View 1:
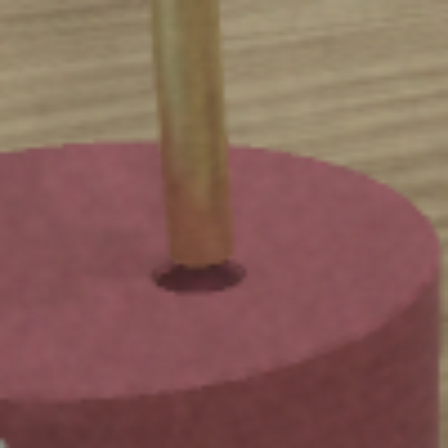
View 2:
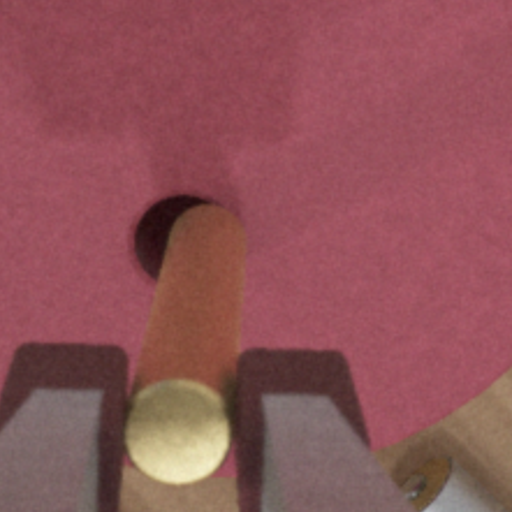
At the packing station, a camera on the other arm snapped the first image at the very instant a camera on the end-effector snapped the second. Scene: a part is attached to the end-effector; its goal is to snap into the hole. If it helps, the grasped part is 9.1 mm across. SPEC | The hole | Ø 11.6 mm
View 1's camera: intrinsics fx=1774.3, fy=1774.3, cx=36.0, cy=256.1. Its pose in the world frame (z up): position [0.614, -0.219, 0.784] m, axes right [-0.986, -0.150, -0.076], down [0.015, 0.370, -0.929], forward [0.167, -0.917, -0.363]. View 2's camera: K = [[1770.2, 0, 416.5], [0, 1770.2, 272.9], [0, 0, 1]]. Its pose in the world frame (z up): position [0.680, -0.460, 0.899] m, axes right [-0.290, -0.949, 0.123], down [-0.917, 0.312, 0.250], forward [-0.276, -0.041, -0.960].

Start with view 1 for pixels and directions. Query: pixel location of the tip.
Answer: [201, 255]

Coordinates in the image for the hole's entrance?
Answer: [198, 275]

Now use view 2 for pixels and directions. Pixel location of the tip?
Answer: [208, 241]

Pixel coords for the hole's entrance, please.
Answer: [183, 243]

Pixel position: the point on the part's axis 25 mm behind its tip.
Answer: [199, 296]

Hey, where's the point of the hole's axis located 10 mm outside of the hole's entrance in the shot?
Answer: [182, 264]

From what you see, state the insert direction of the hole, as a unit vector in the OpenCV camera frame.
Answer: [-0.12, -0.25, 0.96]

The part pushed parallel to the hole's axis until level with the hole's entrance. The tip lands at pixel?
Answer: [208, 238]

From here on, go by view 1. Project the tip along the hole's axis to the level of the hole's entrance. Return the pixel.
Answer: [202, 266]

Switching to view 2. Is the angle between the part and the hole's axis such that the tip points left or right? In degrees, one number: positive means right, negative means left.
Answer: +3

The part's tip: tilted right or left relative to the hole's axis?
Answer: Right

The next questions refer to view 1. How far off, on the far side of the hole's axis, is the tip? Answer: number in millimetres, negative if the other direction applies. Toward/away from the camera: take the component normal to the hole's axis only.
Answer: +3.0

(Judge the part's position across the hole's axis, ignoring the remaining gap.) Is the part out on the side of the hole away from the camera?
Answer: Yes

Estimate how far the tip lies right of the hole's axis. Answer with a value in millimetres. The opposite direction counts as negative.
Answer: +0.6
